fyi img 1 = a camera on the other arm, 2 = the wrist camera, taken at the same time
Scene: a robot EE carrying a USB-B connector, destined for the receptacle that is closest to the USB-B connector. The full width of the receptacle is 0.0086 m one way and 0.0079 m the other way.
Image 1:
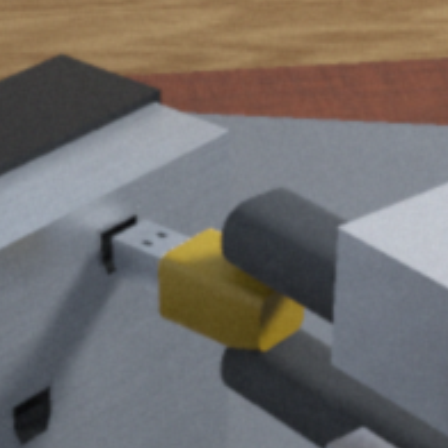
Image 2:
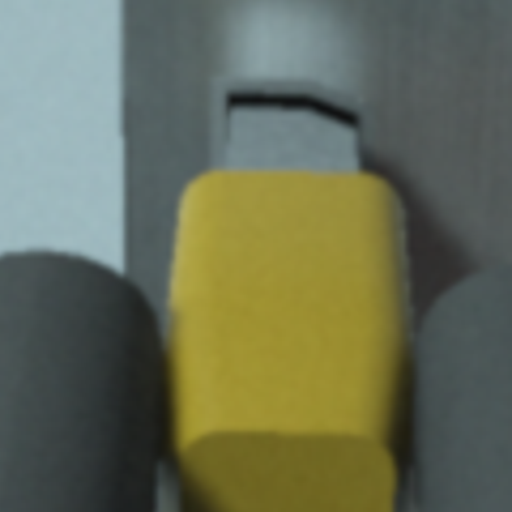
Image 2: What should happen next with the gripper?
It's lined up and straight, so push it straight in.
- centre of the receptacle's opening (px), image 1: (119, 246)
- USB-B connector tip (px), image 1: (128, 249)
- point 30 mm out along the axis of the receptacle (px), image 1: (263, 307)
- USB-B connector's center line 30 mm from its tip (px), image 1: (273, 310)
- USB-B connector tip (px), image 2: (292, 169)
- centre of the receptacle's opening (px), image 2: (292, 158)
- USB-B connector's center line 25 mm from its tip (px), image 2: (287, 444)
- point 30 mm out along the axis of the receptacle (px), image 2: (288, 495)
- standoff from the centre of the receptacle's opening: 2 mm
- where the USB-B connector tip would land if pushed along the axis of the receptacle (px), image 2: (292, 154)
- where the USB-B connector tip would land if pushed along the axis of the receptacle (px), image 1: (120, 245)
